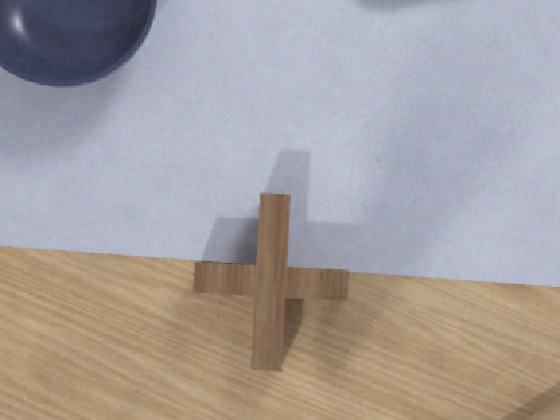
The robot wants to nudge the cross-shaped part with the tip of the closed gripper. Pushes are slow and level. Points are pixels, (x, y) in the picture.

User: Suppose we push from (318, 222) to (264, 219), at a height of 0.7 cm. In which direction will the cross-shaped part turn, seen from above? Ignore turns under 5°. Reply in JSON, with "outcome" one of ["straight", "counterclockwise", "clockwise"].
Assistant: {"outcome": "counterclockwise"}
